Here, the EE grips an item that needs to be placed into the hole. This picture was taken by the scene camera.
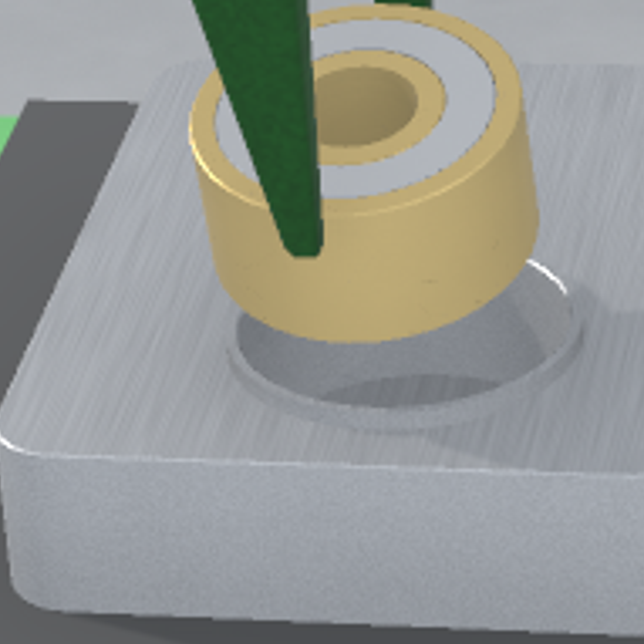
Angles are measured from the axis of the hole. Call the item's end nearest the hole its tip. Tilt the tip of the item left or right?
Left
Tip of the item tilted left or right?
Right
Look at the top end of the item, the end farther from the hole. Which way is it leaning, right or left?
Left
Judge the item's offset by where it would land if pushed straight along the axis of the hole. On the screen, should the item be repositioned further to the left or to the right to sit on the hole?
It should be repositioned further to the right.
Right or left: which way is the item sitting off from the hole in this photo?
left
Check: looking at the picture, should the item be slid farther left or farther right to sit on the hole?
Farther right
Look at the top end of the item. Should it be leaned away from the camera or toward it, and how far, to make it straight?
Away from the camera, 11.4 degrees
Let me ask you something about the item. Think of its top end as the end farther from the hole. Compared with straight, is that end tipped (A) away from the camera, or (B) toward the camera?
B
